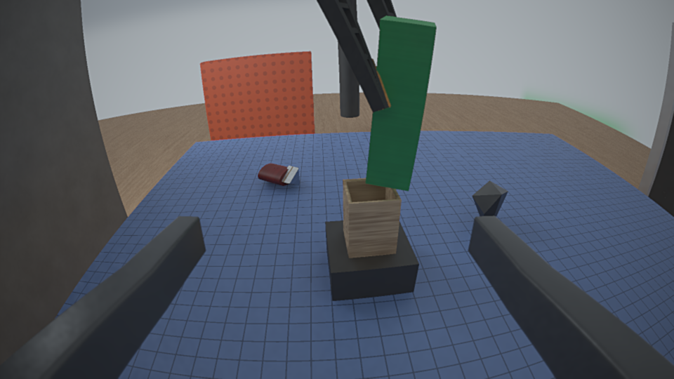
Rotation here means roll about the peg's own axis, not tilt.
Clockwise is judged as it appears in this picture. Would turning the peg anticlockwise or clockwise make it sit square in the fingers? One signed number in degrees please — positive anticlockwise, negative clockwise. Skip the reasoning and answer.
-23
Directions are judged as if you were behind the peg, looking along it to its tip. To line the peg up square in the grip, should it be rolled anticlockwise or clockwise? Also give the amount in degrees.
Clockwise, 23 degrees
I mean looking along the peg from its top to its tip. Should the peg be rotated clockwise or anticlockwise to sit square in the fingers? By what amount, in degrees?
Clockwise, 23 degrees
